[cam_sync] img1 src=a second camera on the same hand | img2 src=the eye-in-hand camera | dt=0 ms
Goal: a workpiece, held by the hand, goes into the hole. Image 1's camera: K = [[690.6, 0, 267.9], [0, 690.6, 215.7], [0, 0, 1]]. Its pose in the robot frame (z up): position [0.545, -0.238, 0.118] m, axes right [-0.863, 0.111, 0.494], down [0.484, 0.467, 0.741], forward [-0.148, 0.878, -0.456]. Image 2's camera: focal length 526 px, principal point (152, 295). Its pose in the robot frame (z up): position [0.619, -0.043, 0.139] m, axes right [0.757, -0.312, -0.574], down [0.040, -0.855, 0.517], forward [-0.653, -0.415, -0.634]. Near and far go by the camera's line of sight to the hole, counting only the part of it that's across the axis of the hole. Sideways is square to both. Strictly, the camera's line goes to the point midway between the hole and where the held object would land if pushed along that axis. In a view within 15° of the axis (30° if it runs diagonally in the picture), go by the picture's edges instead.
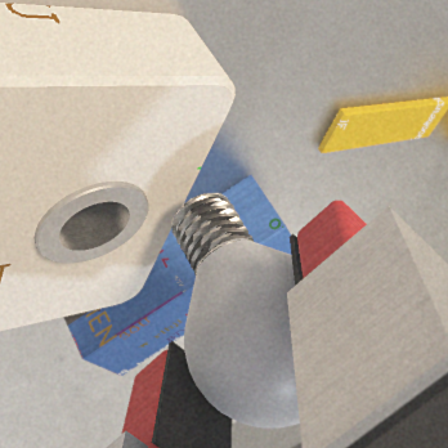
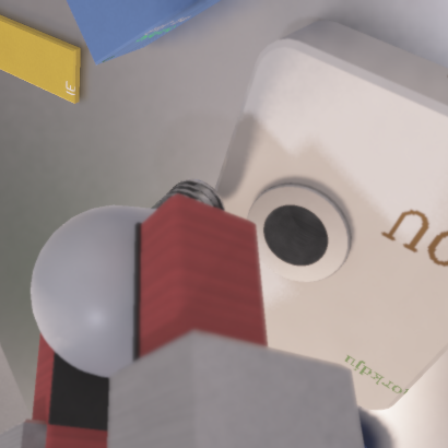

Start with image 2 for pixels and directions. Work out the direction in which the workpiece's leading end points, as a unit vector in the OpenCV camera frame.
[0.52, -0.60, 0.61]
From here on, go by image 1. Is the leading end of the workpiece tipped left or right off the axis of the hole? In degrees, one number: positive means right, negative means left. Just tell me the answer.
2
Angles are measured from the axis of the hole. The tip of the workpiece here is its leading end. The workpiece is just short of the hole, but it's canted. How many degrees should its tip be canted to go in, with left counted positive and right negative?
+2°
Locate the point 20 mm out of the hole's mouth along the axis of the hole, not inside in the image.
(129, 293)
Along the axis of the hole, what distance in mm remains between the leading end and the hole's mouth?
4 mm
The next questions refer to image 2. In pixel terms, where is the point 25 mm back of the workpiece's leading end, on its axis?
(150, 256)
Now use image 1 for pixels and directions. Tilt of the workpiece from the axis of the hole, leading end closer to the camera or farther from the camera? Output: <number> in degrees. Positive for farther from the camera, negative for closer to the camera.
6
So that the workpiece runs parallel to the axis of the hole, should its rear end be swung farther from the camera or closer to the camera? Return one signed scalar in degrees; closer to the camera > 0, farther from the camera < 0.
-6
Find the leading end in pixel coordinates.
(200, 214)
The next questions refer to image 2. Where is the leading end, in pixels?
(198, 205)
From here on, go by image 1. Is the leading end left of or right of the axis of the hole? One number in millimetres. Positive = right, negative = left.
24
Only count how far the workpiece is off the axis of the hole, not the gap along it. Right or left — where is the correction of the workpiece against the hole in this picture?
Left
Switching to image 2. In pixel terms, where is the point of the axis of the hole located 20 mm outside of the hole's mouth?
(259, 274)
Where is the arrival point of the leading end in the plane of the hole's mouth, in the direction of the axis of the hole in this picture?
(206, 199)
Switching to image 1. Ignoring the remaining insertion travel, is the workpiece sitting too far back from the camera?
Yes.
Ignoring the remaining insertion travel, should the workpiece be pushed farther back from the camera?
No.
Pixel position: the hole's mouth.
(95, 226)
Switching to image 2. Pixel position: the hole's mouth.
(294, 236)
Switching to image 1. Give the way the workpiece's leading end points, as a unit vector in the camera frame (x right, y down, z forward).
[-0.45, -0.70, 0.55]
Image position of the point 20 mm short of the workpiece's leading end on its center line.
(233, 273)
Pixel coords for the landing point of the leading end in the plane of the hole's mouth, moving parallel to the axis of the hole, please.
(193, 203)
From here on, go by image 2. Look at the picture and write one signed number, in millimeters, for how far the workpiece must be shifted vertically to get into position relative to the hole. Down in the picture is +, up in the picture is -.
+23 mm
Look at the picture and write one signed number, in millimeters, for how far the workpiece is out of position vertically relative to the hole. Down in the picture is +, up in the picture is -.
-23 mm
